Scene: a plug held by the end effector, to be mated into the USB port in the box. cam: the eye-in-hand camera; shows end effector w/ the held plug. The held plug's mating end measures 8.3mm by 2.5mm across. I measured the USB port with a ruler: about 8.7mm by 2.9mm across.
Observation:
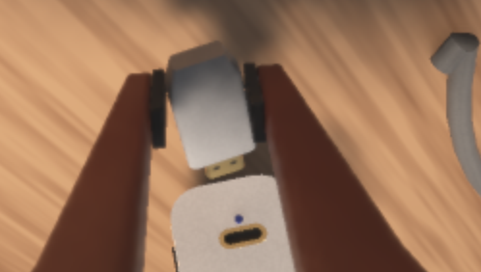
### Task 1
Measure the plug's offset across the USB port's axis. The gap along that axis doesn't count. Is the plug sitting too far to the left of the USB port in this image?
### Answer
Yes
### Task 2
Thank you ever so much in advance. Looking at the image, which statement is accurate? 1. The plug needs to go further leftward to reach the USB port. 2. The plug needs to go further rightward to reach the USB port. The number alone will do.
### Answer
2
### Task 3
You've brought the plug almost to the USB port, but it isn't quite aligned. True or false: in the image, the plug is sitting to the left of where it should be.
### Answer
True
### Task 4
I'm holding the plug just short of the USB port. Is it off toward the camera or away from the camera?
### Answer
It's off away from the camera.
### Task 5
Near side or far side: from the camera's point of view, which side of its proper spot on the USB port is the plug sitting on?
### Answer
Far side
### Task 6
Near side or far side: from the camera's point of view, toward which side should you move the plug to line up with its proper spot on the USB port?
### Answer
Near side
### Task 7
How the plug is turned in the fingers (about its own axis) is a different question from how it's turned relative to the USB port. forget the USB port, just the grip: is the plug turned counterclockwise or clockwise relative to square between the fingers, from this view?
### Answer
counterclockwise
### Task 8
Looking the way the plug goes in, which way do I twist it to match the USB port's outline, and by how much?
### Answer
Clockwise, 5°
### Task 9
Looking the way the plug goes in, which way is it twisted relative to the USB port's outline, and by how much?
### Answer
Counterclockwise, 5°
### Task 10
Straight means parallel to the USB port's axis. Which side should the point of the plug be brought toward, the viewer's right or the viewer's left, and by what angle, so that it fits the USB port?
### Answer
The viewer's left, 4°
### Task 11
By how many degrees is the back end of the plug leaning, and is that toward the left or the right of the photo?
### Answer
4°, toward the left.
